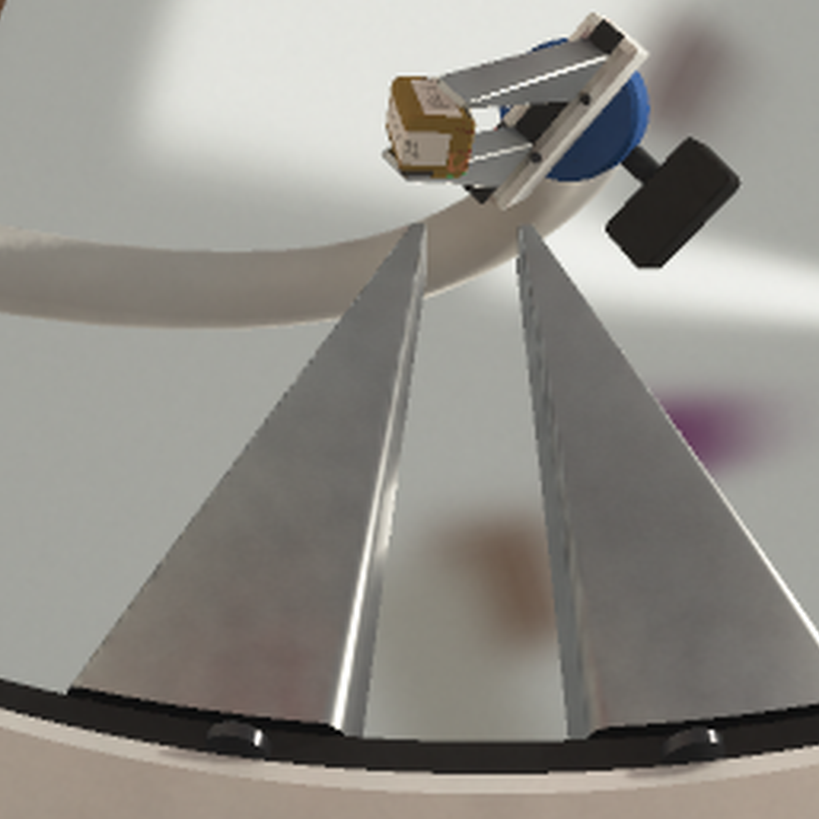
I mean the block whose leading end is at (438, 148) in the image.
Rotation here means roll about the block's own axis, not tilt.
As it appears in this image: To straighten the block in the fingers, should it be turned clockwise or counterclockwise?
Clockwise
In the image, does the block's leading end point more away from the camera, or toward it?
Toward
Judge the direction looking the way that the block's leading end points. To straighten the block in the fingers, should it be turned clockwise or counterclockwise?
Counterclockwise
